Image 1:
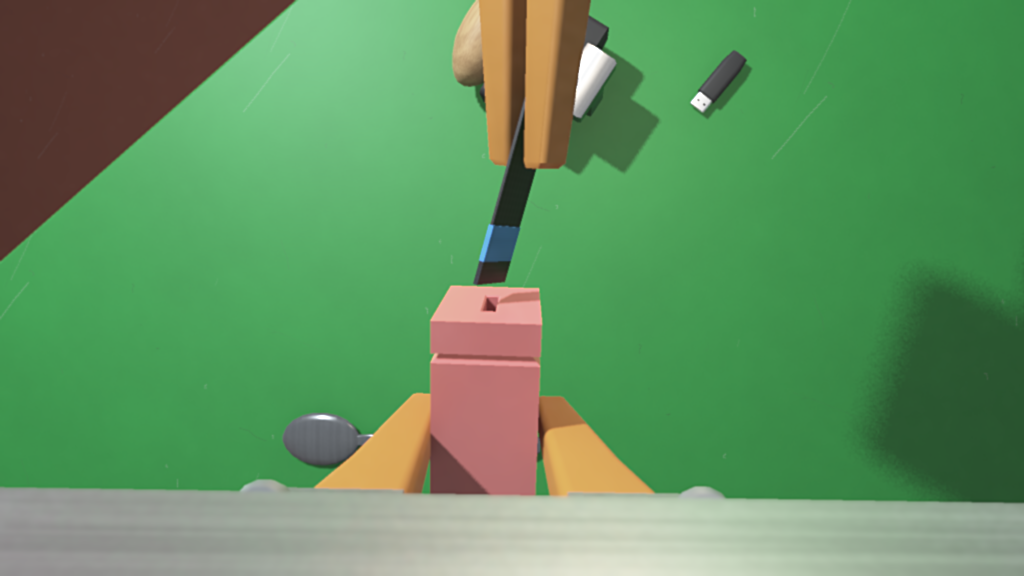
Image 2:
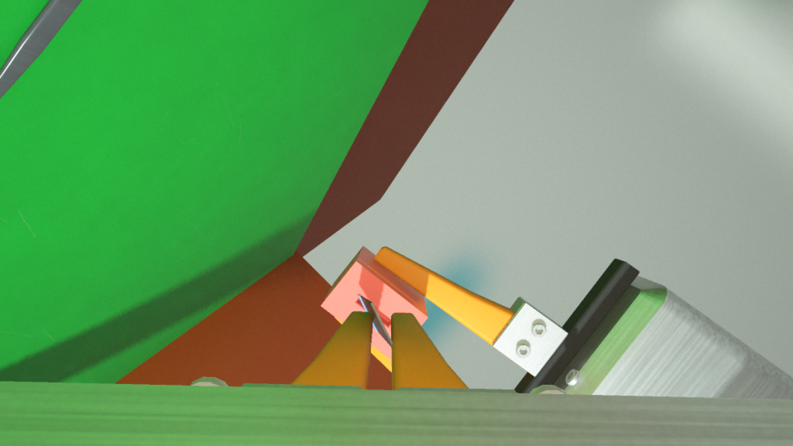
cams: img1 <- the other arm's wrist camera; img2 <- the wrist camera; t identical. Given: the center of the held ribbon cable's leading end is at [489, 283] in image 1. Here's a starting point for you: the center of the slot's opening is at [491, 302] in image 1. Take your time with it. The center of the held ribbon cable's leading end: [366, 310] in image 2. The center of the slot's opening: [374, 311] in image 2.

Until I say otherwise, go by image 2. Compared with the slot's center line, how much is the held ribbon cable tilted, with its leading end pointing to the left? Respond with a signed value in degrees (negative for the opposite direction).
6
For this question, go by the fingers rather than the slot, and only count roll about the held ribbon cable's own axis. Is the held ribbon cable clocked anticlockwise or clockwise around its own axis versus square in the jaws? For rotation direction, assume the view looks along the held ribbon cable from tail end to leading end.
Anticlockwise
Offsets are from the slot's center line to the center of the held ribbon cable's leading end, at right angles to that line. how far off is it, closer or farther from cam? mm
closer, 0.6 mm
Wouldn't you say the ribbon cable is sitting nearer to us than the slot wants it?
Yes
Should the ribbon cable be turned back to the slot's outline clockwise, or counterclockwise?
counterclockwise
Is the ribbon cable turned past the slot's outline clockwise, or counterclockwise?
clockwise
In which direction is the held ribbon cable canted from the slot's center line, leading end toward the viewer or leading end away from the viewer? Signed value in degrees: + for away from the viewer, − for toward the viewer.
13
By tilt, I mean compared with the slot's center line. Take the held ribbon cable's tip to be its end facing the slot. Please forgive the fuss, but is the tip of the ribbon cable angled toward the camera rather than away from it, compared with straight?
No
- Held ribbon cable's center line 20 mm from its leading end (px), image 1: [522, 167]
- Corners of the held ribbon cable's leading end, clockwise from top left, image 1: [472, 283], [501, 280], [505, 282], [476, 285]
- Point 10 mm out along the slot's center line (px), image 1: [492, 243]
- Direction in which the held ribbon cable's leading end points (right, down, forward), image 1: [-0.27, 0.94, 0.19]
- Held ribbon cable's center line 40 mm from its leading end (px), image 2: [382, 325]
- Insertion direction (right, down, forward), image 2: [0.00, -0.10, 0.99]
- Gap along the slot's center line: 2.9 mm
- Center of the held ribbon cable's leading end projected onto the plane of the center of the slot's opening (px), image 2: [367, 308]
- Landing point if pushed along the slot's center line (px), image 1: [489, 299]
